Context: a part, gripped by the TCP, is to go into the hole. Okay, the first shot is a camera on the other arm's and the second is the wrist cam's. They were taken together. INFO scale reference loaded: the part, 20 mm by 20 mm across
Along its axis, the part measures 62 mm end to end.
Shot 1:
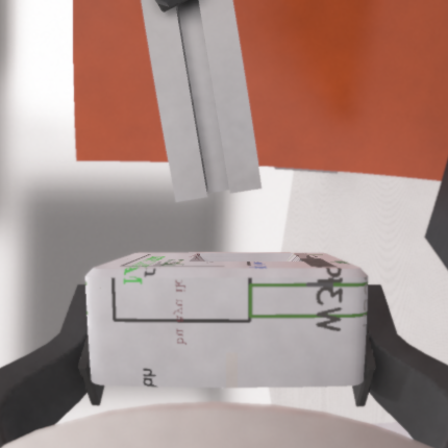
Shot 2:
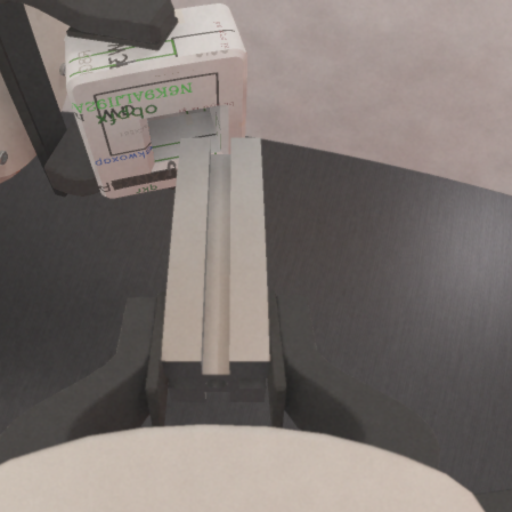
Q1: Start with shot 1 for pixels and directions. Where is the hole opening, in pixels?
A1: (246, 256)
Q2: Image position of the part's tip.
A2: (220, 188)
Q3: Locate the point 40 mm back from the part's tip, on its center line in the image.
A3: (193, 29)
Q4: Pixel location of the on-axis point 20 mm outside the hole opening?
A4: (246, 171)
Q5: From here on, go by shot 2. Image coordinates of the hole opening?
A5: (187, 140)
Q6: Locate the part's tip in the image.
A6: (221, 166)
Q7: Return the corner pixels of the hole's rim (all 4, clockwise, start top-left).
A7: (147, 123), (221, 110), (222, 156), (155, 168)
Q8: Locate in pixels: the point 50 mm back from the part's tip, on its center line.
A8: (217, 332)
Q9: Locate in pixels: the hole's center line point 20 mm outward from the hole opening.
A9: (199, 195)
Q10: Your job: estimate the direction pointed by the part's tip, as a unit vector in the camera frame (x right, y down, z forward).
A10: [0.01, -0.85, 0.53]
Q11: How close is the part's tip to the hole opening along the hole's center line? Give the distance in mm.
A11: 16 mm
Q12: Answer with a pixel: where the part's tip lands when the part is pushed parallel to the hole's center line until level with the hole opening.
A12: (209, 121)
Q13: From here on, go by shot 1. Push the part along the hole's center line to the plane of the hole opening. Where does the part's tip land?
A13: (220, 254)
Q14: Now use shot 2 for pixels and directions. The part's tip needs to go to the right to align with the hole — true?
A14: no
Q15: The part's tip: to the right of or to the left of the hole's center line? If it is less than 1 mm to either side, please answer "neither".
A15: right
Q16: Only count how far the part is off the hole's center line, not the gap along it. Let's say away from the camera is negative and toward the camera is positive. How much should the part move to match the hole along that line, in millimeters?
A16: -6 mm
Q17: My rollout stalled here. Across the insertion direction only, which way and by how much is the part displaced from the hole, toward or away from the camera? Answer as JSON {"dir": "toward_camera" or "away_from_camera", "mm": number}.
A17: {"dir": "toward_camera", "mm": 6}
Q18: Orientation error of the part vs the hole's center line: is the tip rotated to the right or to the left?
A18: right
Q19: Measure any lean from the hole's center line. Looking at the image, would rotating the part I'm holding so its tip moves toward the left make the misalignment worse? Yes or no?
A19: No
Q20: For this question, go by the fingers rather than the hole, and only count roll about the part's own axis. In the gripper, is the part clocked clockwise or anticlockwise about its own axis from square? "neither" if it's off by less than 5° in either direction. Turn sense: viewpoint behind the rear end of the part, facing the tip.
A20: neither
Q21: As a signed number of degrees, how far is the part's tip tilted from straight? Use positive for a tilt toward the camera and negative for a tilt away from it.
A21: -10°
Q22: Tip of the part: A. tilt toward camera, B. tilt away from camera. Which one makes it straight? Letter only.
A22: A
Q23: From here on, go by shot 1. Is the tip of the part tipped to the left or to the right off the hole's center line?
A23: right
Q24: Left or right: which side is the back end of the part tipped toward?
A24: Left
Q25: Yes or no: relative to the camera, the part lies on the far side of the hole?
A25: Yes
